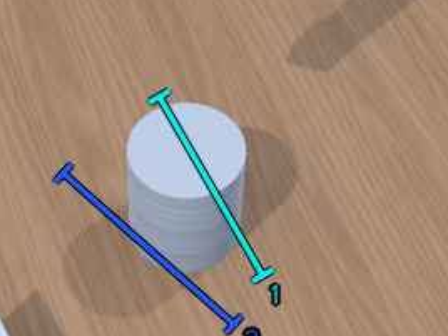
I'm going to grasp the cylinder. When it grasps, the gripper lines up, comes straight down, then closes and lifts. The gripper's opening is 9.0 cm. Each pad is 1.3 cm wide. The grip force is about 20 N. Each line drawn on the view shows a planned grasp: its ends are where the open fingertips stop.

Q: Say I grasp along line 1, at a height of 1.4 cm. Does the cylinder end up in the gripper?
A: Yes.
